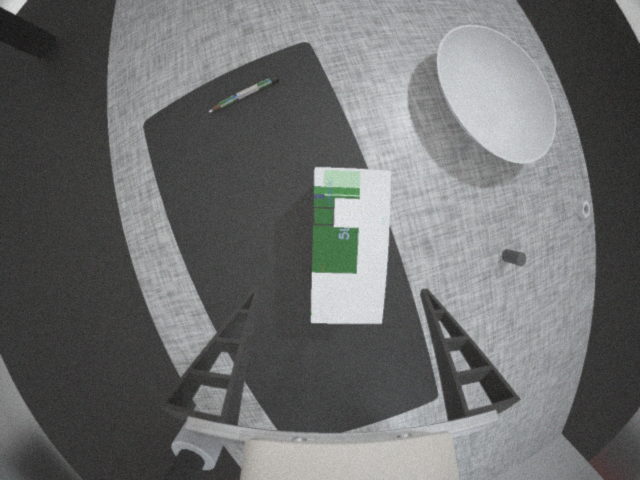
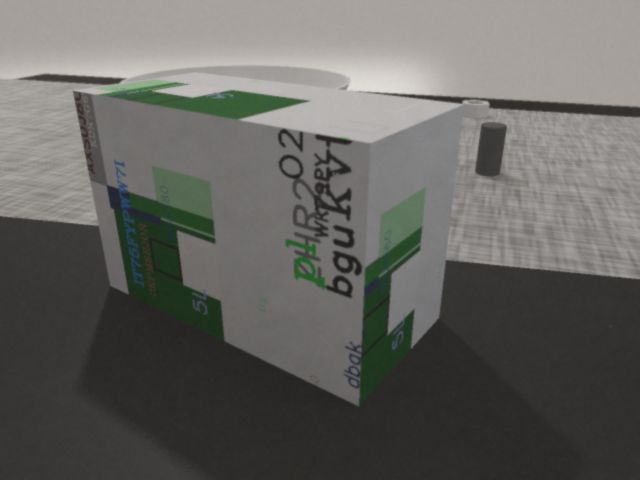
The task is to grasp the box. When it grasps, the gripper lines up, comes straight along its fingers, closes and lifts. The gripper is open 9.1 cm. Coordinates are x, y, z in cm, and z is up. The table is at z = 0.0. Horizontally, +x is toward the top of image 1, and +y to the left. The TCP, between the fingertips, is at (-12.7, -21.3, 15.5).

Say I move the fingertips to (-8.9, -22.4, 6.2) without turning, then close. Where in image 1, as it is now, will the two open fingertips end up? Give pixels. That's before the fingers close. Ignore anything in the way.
(296, 218) and (397, 219)

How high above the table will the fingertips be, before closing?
6.2 cm

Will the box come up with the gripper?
Yes.

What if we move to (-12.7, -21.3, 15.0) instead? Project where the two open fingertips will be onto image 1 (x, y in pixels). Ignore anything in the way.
(262, 288) and (417, 288)

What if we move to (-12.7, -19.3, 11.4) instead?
(248, 272) and (374, 274)

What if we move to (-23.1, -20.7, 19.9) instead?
(253, 469) and (405, 468)

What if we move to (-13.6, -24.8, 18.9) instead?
(321, 335) and (499, 323)

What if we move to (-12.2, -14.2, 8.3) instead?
(203, 257) and (306, 259)

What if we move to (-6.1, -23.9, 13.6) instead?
(309, 175) and (450, 181)

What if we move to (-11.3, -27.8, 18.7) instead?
(393, 282) and (542, 274)

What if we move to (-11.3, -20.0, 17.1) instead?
(227, 272) and (409, 275)
